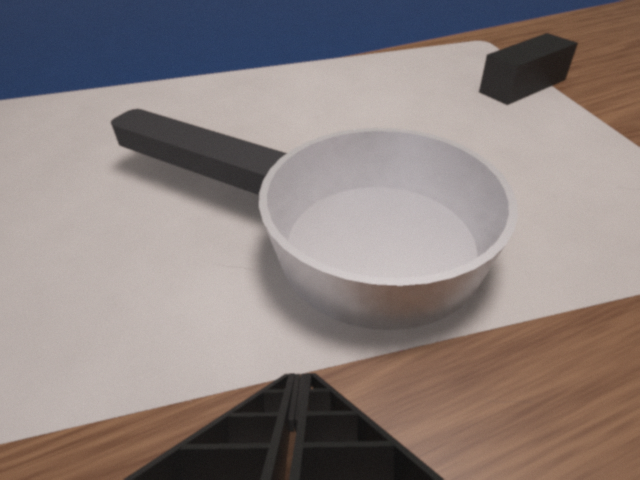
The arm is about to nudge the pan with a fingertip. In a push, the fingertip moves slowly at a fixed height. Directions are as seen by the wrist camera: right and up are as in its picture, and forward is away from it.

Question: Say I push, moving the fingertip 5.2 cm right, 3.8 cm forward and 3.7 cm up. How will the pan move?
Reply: It slides, and turns counterclockwise by about 25° (seen from above).

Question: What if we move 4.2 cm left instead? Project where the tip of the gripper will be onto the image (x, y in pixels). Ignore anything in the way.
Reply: [174, 378]

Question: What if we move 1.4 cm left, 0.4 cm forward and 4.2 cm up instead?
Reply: [260, 254]

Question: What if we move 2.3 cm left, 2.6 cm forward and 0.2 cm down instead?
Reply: [245, 363]
